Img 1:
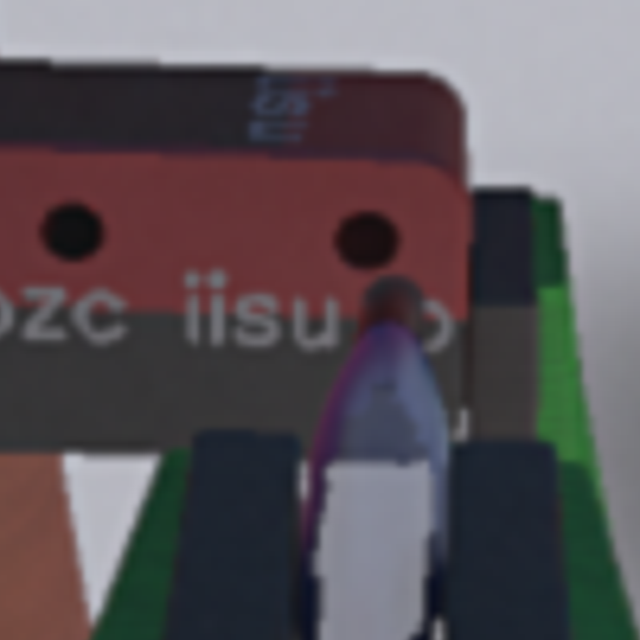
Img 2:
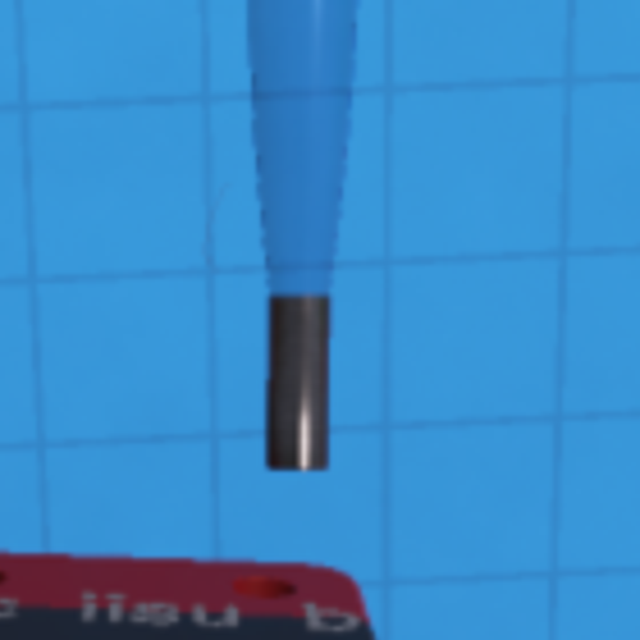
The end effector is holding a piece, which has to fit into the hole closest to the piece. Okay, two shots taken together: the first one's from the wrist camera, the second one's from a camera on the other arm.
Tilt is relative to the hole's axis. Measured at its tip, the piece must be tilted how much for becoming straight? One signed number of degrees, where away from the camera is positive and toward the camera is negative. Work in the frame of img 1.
-13°
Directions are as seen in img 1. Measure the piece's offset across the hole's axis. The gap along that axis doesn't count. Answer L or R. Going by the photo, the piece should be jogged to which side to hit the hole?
L
